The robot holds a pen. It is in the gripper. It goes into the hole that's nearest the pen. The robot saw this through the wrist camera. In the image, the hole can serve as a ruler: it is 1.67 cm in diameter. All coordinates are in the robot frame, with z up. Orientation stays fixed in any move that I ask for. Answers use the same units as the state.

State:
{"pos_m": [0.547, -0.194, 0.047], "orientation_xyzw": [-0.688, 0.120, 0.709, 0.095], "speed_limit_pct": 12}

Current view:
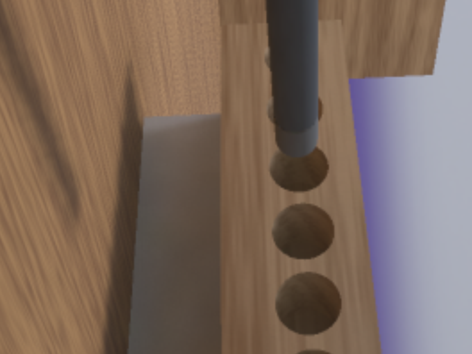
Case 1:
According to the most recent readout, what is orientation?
[-0.688, 0.120, 0.709, 0.095]
